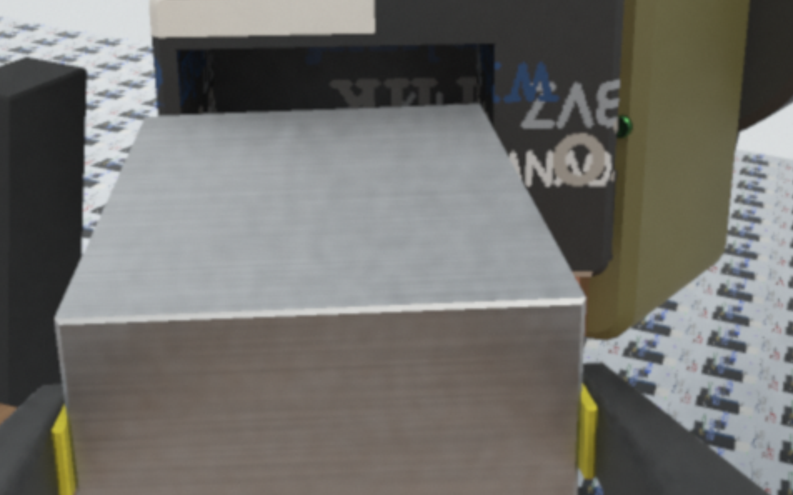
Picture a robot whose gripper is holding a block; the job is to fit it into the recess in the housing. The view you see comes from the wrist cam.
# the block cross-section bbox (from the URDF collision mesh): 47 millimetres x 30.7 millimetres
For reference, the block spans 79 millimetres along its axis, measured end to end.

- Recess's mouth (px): (337, 150)
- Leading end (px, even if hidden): (316, 214)
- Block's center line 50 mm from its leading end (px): (322, 345)
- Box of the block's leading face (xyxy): [148, 106, 476, 316]
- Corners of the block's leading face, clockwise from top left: (148, 118), (476, 106), (474, 304), (166, 316)
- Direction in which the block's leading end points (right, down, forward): [-0.03, -0.40, 0.92]
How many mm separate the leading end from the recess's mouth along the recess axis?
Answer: Hard to tell when looking along the axis: roughly 7 to 30 mm. A side view would settle it.
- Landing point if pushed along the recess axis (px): (322, 172)
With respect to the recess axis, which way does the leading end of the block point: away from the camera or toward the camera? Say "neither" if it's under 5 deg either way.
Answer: neither
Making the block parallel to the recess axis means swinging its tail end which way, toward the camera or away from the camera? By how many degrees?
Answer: Away, 0.9 deg
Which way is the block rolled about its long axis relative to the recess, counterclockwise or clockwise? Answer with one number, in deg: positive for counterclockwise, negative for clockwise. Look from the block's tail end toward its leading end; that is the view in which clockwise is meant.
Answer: 0.4
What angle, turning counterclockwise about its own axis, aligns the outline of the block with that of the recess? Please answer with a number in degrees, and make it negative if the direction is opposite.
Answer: -0.4
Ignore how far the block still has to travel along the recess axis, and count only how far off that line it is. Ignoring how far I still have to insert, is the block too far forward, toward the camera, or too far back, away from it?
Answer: It's too far back.
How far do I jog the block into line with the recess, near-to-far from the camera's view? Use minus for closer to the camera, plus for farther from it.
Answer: -4 mm
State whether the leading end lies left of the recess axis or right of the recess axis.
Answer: Left
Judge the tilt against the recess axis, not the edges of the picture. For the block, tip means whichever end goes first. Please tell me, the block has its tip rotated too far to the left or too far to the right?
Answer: Too far to the left.
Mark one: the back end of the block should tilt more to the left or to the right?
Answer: left
